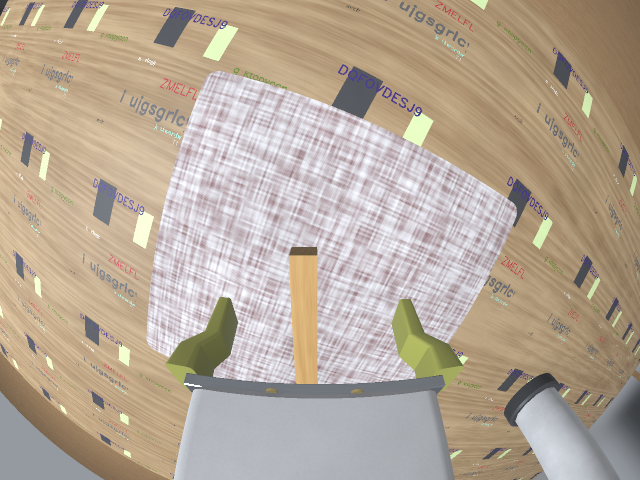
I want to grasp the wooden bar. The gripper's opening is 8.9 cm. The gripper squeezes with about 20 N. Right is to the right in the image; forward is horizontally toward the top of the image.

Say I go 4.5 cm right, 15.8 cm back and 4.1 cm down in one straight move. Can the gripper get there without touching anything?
Yes.
